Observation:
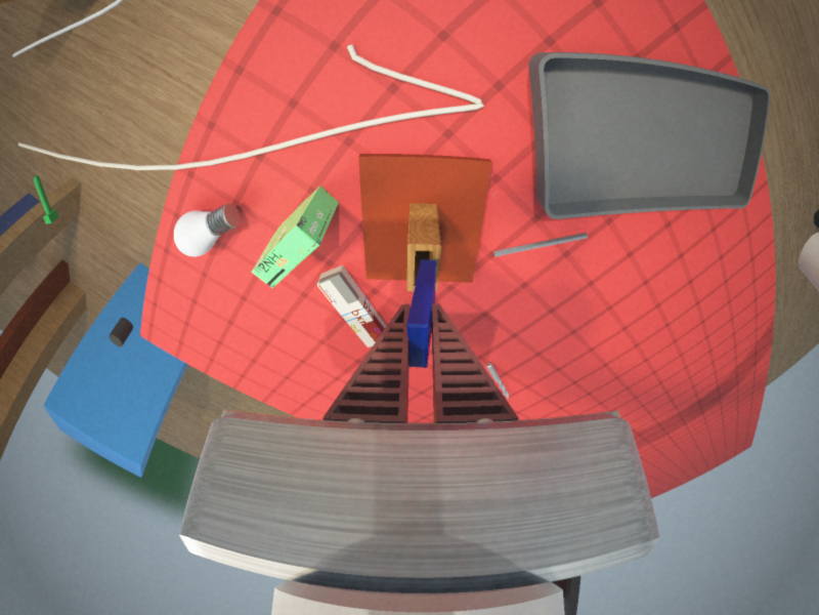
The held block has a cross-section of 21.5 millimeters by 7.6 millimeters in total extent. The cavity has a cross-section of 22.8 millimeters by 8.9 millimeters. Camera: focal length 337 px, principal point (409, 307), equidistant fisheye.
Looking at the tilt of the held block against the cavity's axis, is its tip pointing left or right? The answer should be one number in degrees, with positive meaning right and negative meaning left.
5
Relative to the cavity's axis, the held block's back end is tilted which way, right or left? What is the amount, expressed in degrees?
Left, 5°
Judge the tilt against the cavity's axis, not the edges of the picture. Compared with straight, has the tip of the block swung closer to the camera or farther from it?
farther
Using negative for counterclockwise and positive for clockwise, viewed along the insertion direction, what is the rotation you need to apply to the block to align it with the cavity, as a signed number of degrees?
+3°
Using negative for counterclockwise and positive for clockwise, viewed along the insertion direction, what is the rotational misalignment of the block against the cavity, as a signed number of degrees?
-3°
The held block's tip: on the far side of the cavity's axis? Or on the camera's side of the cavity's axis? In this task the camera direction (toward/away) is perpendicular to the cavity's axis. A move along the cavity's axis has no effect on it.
Far side
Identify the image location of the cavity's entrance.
(423, 269)
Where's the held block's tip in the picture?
(428, 278)
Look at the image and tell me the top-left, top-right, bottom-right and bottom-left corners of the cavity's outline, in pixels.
(415, 250), (433, 250), (430, 286), (413, 286)
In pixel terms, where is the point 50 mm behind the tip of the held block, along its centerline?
(418, 343)
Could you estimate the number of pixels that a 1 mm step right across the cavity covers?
2.0
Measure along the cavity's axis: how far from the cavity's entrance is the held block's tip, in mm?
5.7 mm
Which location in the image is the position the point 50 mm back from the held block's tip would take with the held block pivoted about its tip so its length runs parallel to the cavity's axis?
(430, 358)
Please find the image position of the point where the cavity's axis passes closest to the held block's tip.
(423, 276)
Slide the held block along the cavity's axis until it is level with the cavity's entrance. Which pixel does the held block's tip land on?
(428, 271)
